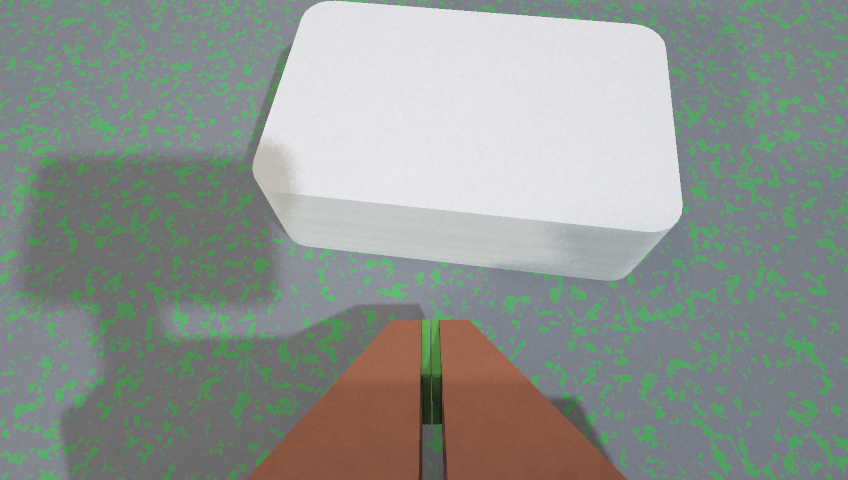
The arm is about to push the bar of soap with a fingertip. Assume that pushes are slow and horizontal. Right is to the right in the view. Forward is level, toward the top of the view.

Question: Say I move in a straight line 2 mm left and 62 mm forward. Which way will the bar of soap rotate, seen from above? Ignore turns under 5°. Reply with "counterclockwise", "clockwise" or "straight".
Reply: clockwise

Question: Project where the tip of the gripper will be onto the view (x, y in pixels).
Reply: (423, 106)

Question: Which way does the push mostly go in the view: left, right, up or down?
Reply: up
